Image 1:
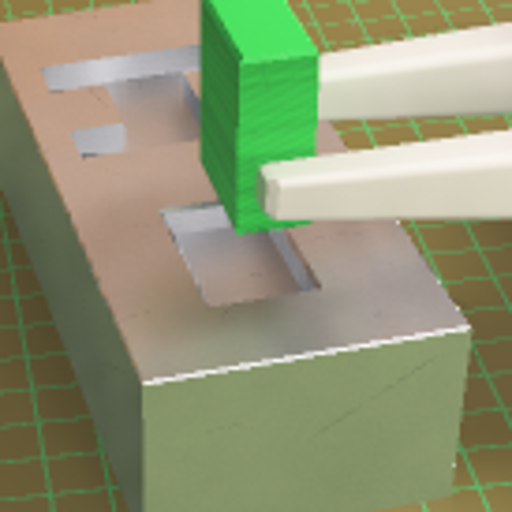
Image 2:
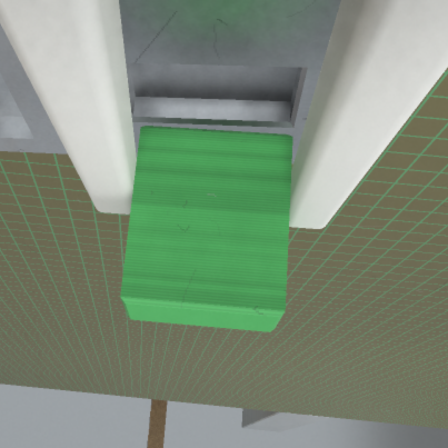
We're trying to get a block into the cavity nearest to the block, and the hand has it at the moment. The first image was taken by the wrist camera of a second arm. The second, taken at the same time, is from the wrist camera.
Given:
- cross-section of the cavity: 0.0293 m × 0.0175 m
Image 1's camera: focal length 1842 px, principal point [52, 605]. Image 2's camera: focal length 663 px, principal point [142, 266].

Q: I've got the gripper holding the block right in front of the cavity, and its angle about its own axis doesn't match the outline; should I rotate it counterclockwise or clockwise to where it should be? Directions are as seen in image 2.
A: Rotate it 2° counterclockwise.
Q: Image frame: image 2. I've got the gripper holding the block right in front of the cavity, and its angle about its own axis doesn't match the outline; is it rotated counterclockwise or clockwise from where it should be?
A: It's rotated 2° clockwise from where it should be.
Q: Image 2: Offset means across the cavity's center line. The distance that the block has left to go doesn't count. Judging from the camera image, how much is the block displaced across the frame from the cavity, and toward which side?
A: 1.4 mm toward the right
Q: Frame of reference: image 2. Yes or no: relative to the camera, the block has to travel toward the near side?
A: No
